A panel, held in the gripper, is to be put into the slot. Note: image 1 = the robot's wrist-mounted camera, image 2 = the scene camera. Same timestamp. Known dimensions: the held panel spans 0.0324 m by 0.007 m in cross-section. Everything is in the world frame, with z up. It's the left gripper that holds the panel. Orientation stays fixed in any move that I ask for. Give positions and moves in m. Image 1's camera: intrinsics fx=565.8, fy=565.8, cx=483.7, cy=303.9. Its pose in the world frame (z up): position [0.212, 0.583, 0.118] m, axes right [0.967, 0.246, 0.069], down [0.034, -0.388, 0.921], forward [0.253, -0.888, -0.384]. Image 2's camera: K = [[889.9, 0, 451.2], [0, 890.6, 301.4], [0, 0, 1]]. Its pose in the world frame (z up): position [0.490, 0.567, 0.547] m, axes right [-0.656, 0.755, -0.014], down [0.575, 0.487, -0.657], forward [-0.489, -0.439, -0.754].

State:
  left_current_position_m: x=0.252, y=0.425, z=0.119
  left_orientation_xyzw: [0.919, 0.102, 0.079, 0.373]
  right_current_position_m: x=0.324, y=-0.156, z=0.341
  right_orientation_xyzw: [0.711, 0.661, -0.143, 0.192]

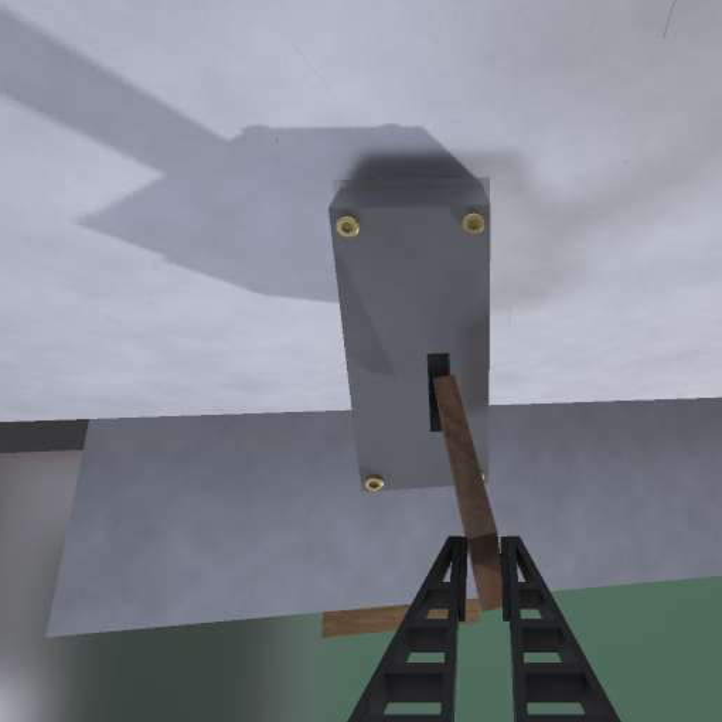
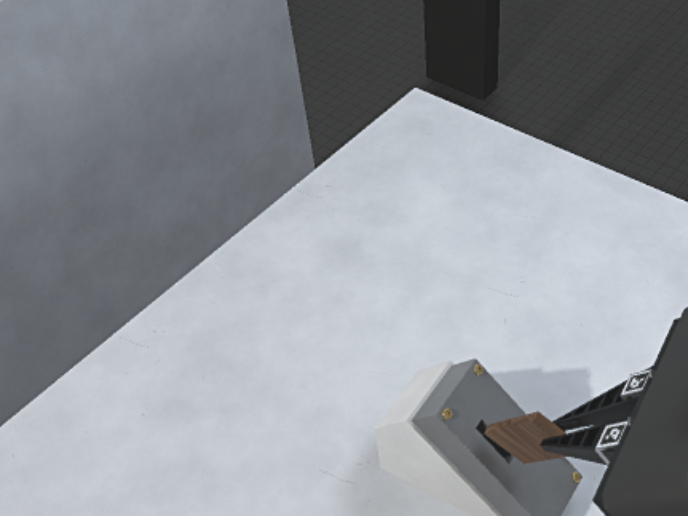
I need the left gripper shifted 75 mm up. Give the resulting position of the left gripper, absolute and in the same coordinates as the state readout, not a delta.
x=0.252, y=0.425, z=0.194
